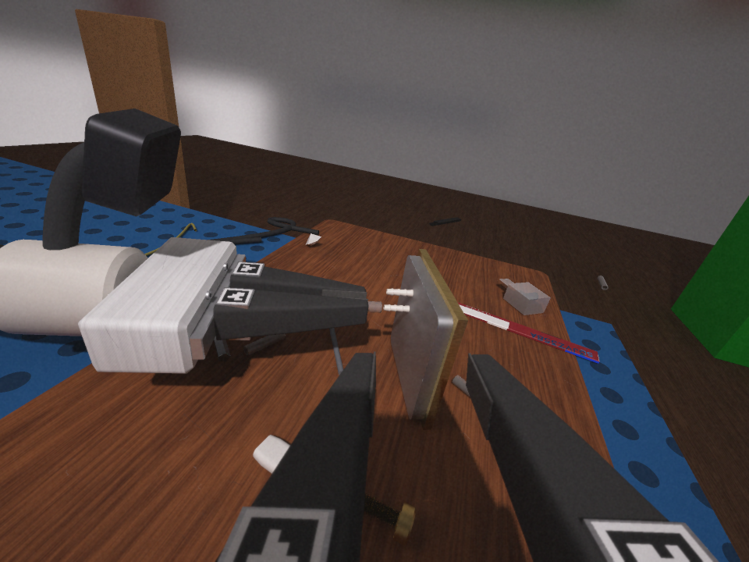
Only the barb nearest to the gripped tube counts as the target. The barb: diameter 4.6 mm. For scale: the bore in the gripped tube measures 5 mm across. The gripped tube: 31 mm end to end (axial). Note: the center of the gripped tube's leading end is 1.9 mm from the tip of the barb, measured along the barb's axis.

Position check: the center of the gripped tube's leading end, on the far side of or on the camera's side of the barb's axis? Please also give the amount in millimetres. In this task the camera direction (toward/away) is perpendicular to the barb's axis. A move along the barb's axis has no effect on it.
Can't tell exactly from this view: somewhere between 9.0 mm to the camera's side and 5.0 mm to the far side. A closer look or another angle would help.
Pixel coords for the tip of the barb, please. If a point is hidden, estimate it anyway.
[383, 307]
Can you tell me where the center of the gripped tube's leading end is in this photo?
[381, 307]
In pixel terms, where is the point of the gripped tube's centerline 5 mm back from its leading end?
[373, 306]
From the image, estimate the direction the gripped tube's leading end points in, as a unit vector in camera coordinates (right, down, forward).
[0.98, 0.07, 0.17]
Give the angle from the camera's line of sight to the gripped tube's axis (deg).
79.0 deg
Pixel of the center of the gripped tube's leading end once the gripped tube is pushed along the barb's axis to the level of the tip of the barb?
[383, 307]
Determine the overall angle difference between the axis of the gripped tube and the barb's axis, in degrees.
0.0 deg
